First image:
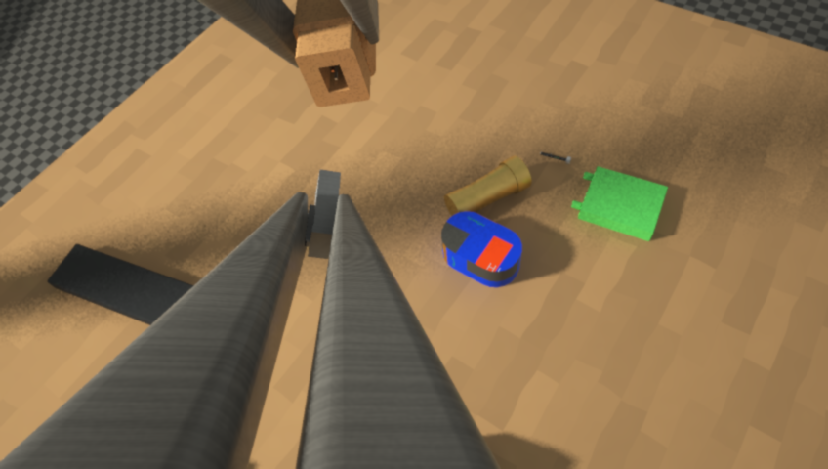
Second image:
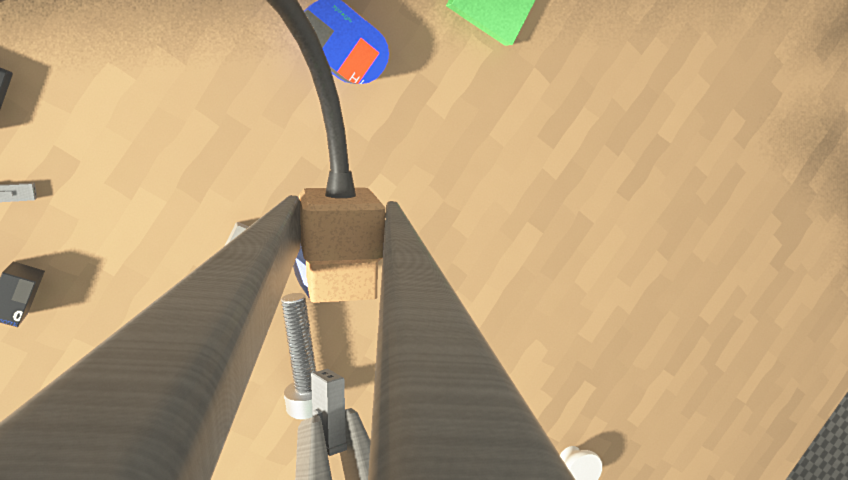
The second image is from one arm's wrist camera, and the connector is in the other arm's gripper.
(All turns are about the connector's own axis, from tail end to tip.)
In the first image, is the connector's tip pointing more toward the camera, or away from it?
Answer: away
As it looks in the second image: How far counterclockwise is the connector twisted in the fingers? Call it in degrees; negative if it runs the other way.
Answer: 8
